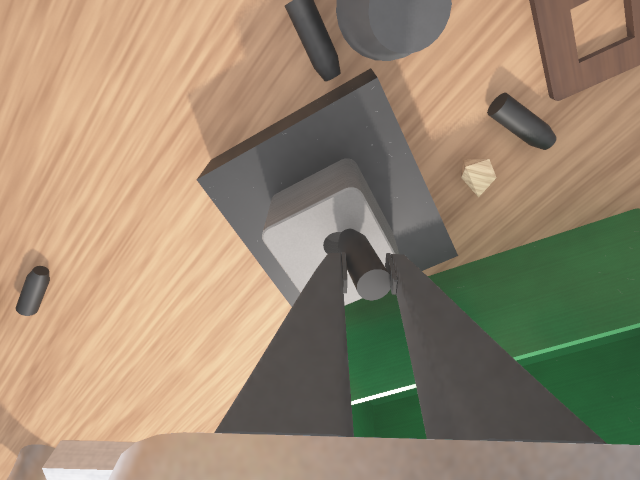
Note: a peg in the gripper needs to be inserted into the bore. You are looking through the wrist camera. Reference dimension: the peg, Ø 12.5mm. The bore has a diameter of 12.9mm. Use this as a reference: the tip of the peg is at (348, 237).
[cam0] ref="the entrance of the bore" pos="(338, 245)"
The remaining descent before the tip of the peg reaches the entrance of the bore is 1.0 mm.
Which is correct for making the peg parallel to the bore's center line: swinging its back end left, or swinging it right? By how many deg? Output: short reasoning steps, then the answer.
Leading end at (348, 237)
30 mm back along its center line: (369, 275)
If it were straight, that would be at (353, 280)
The difference has a component of 16.8 px right
At about 2.85 px/mm, that's 16.8 / 2.85 = 5.9 mm
Its back end leans asin(5.9 / 30) = 11° that way, so its leading end points left
So: Left, 11°

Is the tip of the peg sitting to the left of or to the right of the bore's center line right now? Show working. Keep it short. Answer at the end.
Leading end at (348, 237), bore at (338, 245)
Gap along the axis ≈ 1.0 mm
Pushed straight in, it lands at (348, 236)
Its miss has a component of 10.8 px right
Scale that way ≈ 2.38 px/mm
Offset = 10.8 / 2.38 = 4.5 mm
So: Right

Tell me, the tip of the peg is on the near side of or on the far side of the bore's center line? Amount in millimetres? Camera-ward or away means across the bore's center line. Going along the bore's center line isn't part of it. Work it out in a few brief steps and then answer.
Leading end at (348, 237), bore at (338, 245)
Gap along the axis ≈ 1.0 mm
Pushed straight in, it lands at (348, 236)
Its miss has a component of 7.8 px to the near side
Scale that way ≈ 2.05 px/mm
Offset = 7.8 / 2.05 = 3.8 mm
So: Near side, 3.8 mm

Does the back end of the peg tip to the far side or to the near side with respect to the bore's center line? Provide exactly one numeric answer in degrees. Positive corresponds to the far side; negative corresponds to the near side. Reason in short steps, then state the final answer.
Leading end at (348, 237)
30 mm back along its center line: (369, 275)
If it were straight, that would be at (353, 280)
The difference has a component of 2.2 px to the near side
At about 2.31 px/mm, that's 2.2 / 2.31 = 1.0 mm
Its back end leans asin(1.0 / 30) = 2° that way, so its leading end points to the far side
So: -2
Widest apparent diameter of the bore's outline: 30 px
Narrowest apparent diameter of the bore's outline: 26 px
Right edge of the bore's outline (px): (353, 244)
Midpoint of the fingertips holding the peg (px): (365, 258)
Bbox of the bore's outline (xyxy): [323, 232, 353, 258]
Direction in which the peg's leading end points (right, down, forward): [-0.18, -0.45, 0.87]
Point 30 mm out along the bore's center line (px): (340, 288)
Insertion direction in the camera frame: [0.01, -0.50, 0.86]
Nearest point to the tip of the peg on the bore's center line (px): (338, 246)
